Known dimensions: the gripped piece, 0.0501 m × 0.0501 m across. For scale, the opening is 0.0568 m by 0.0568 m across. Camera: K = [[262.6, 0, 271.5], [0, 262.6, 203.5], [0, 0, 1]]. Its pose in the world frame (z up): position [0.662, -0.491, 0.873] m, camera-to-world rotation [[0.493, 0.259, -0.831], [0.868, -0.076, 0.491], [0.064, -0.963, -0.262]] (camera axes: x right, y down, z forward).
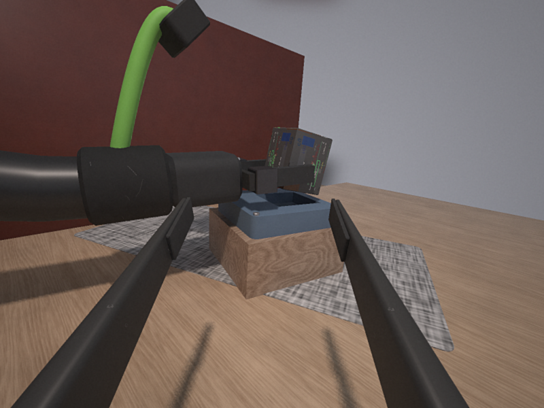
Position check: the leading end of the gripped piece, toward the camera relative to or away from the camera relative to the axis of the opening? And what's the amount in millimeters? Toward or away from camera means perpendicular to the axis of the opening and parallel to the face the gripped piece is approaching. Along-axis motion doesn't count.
Can't tell exactly from this view: somewhere between 8.0 mm toward and 13.0 mm away. I'd look again from closer, or from another side.

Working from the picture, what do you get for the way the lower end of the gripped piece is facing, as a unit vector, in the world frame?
[0.01, -0.19, -0.98]

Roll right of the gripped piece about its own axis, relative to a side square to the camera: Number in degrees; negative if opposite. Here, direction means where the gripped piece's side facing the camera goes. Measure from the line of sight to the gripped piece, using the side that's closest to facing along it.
35

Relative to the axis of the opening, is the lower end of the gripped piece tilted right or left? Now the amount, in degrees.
left, 9°

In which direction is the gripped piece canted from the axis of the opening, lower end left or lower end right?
left

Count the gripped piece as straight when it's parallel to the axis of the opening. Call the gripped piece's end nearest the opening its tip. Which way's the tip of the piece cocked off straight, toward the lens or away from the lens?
Toward

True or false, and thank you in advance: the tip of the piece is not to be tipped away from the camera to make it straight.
False

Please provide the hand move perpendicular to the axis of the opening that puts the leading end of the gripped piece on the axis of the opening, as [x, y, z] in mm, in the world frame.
[0.1, -2.1, 0.0]

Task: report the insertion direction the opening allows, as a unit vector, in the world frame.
[0.00, 0.00, -1.00]
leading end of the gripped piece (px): (289, 188)
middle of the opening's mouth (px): (286, 198)
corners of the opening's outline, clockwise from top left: (255, 194), (293, 192), (320, 202), (278, 206)
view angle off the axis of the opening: 76°
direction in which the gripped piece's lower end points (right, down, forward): [-0.22, 0.96, 0.16]
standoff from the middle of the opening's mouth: 12.6 mm
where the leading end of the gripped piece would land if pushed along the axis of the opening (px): (288, 198)
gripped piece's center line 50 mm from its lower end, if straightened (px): (292, 145)
